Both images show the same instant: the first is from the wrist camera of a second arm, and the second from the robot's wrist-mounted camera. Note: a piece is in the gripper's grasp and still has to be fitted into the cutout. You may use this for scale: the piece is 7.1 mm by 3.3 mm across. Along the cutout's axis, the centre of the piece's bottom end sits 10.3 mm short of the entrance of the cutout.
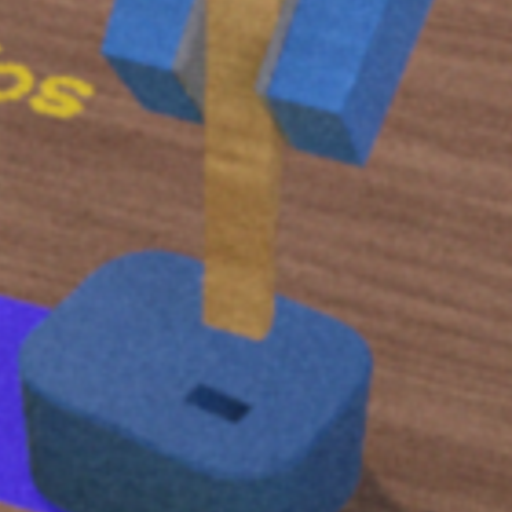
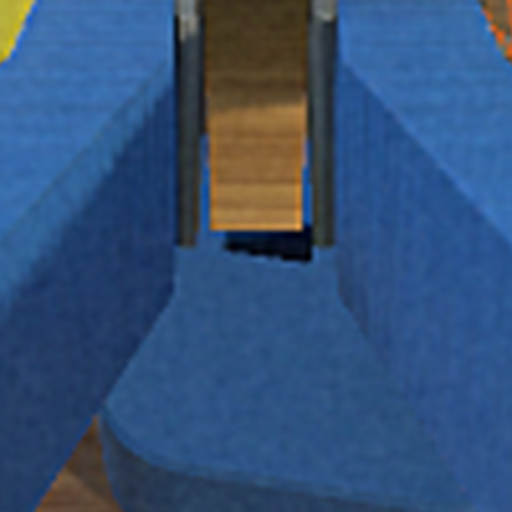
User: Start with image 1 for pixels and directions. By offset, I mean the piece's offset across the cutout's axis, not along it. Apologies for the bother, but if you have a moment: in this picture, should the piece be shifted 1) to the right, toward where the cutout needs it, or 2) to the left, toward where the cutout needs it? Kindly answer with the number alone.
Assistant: 2
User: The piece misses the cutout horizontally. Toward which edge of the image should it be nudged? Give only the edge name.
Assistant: left
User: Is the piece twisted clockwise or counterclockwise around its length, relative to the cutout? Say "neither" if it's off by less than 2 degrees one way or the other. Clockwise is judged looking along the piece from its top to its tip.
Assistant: counterclockwise
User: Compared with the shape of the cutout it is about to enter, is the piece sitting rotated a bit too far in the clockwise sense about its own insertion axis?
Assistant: No
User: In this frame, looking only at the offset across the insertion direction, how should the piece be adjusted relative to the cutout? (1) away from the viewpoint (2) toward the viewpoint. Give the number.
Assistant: 2
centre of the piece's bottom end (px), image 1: (238, 323)
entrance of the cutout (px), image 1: (217, 403)
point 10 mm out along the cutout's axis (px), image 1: (219, 337)
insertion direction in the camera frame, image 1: [0.00, 0.63, 0.78]
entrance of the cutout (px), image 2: (269, 237)
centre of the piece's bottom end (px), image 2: (255, 211)
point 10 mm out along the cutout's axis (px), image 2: (270, 182)
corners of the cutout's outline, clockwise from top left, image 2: (229, 212), (317, 225), (310, 263), (222, 250)
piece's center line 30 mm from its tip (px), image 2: (255, 14)
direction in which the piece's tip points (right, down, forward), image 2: [0.00, 0.58, 0.82]
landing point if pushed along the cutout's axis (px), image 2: (255, 267)
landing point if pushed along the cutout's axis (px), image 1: (236, 391)
